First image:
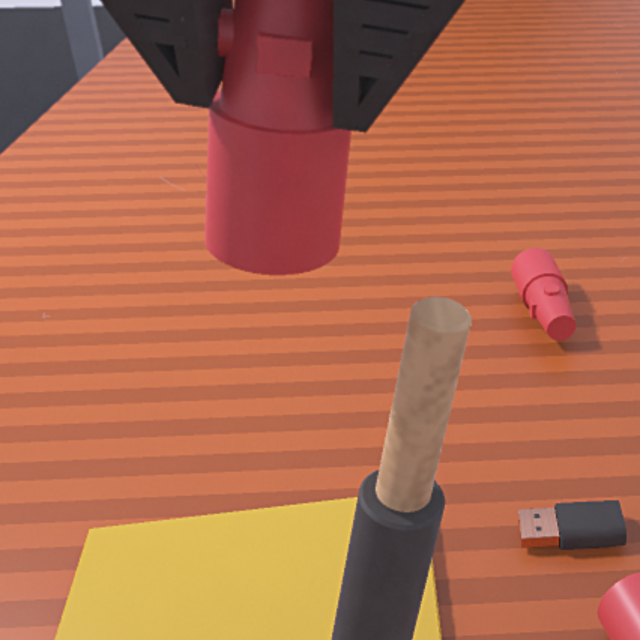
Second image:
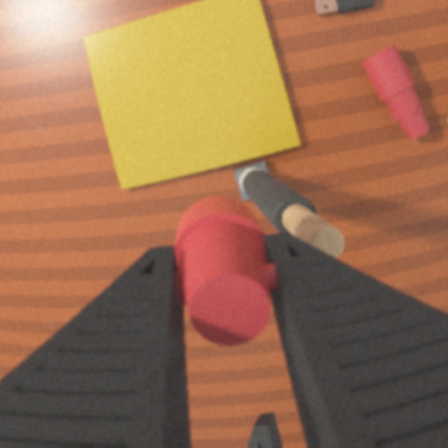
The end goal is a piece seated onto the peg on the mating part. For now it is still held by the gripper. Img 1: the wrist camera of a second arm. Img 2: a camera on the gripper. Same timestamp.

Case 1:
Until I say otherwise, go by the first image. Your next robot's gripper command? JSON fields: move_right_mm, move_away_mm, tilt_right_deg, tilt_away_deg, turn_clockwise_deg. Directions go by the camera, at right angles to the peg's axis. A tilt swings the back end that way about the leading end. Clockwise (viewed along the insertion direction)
{"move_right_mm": 27.8, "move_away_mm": -9.3, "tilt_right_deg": 2, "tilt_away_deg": 0, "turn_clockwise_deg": 0}
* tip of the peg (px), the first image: (442, 311)
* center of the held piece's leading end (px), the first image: (273, 243)
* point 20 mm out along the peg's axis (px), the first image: (466, 197)
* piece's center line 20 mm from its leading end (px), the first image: (281, 126)
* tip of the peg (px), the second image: (327, 244)
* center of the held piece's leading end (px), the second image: (219, 235)
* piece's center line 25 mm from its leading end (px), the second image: (223, 264)
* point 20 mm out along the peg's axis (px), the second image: (352, 265)
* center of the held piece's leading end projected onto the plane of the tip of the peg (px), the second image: (218, 233)
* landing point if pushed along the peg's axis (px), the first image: (272, 255)
